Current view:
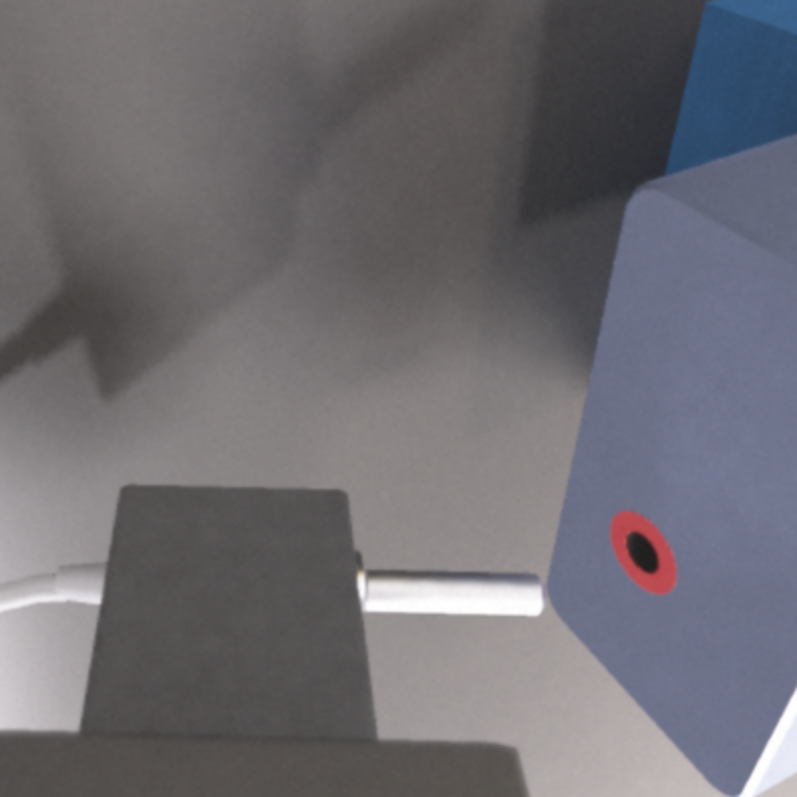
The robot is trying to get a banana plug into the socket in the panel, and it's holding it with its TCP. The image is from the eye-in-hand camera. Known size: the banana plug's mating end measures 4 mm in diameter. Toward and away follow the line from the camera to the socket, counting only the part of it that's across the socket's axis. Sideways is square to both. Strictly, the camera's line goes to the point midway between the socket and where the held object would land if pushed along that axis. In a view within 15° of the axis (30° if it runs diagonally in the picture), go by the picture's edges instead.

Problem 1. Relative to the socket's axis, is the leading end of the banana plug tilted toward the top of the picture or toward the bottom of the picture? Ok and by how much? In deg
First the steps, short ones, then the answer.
Leading end at x=541, y=593
10 mm back along its center line: x=440, y=591
If it were straight, that would be at x=456, y=632
The difference has a component of 44.8 px toward the top of the picture
At about 10.77 px/mm, that's 44.8 / 10.77 = 4.2 mm
Its back end leans asin(4.2 / 10) = 25° that way, so its leading end points toward the bottom of the picture
Answer: 25° down

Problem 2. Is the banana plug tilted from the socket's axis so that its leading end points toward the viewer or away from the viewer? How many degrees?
9° toward

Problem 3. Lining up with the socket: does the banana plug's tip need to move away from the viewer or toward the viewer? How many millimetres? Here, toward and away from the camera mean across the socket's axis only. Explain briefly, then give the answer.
Leading end at x=541, y=593, socket at x=642, y=552
Gap along the axis ≈ 10.6 mm
Pushed straight in, it lands at x=626, y=555
Its miss has a component of 15.3 px away from the viewer
Scale that way ≈ 5.7 px/mm
Offset = 15.3 / 5.7 = 2.7 mm
Answer: 2.7 mm toward
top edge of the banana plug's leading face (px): x=540, y=579
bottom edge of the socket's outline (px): x=654, y=573
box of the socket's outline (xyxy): [625, 530, 659, 574]
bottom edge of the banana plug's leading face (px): x=542, y=608
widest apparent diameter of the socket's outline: 49 px
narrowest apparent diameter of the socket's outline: 26 px
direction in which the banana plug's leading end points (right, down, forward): [1.00, 0.02, -0.01]
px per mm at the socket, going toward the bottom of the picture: 10.7
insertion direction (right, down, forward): [0.91, -0.31, 0.28]
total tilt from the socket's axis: 26°
